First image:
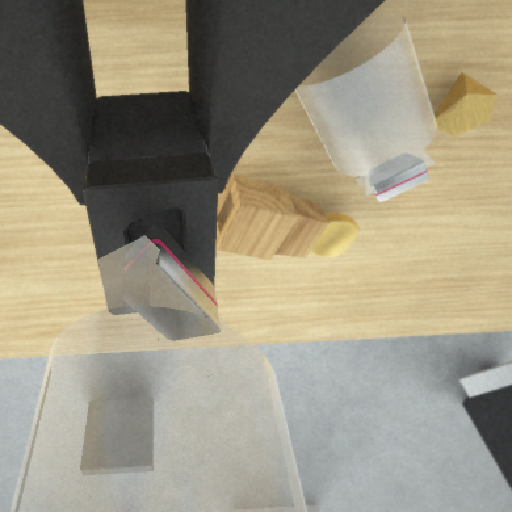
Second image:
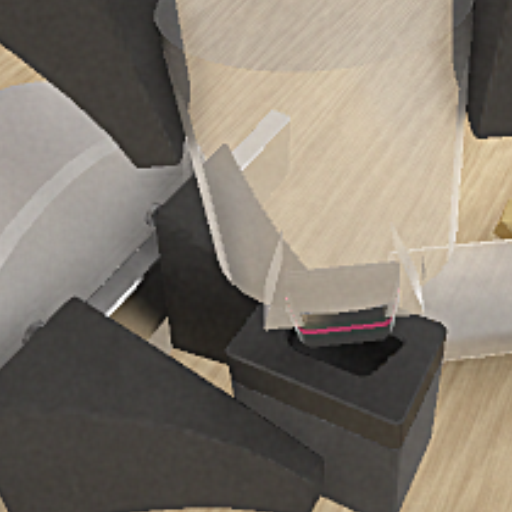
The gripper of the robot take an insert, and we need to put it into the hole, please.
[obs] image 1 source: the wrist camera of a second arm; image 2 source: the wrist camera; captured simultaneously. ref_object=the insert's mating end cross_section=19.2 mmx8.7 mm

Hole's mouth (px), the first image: x=157, y=255
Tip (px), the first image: x=168, y=265
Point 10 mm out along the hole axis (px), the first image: x=161, y=301
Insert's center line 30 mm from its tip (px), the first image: x=170, y=456
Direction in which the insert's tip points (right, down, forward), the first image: [-0.04, -0.59, 0.81]
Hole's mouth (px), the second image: x=338, y=337
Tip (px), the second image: x=345, y=322
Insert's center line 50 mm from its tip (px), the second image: x=323, y=81
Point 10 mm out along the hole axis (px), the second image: x=338, y=299
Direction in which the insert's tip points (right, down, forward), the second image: [0.01, 0.72, 0.70]
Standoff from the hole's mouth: 2.3 mm
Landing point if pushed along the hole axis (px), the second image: x=345, y=331
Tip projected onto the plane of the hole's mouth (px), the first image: x=167, y=256
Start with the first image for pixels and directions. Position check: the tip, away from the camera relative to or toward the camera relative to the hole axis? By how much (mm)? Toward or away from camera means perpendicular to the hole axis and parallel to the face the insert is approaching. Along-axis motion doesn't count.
Away, 0.4 mm
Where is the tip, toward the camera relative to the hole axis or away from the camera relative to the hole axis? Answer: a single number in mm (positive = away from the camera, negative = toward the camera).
+0.4
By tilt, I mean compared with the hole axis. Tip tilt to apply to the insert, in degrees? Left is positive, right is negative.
+4°
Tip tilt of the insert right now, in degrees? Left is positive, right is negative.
-4°
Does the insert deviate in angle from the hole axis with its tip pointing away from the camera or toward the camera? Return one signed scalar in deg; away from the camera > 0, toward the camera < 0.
+1
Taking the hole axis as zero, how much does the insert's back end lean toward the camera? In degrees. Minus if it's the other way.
+1
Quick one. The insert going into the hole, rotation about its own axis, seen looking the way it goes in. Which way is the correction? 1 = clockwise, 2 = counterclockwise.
1
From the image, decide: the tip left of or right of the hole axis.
Right
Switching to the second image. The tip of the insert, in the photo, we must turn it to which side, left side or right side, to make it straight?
left
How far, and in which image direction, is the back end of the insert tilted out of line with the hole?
3° to the left
